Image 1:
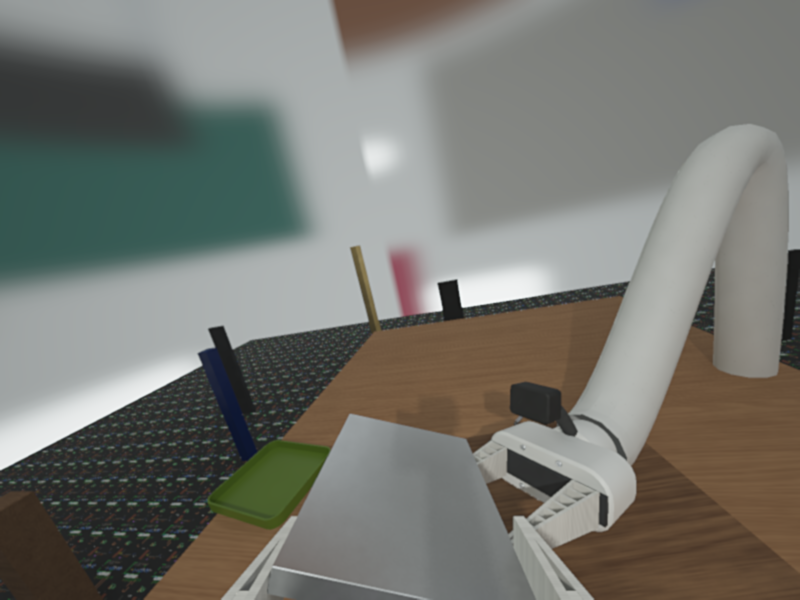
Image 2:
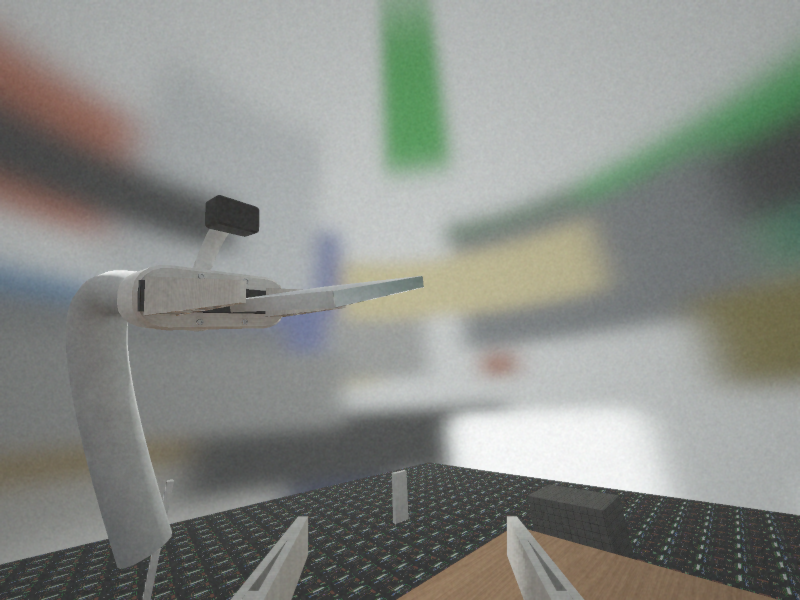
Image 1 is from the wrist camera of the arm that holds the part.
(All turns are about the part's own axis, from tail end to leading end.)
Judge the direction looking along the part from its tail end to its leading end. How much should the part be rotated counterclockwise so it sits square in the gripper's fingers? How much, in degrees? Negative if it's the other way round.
13

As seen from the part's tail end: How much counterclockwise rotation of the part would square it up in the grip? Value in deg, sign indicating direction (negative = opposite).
13

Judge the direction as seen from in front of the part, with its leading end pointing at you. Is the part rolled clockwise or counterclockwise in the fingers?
counterclockwise
